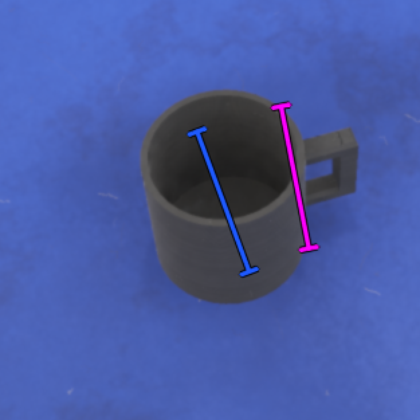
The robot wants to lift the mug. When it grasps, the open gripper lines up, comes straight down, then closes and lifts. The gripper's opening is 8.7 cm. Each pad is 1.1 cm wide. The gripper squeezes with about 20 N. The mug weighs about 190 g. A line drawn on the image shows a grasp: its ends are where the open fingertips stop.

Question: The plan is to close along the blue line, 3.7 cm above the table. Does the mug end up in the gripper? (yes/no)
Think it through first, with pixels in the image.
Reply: Open fingertips: [197, 131] and [249, 271]
Way in: clear.
The fingers overlap it by 3.9 cm from their tips.
Width at the pads: 7.6 cm
Once gripped, the pads press on it head-on.
Weight: about 190 g
Center of mass: [238, 202], 0.8 cm horizontally from the middle of where it's gripped
The pads can hold that.
Answer: yes
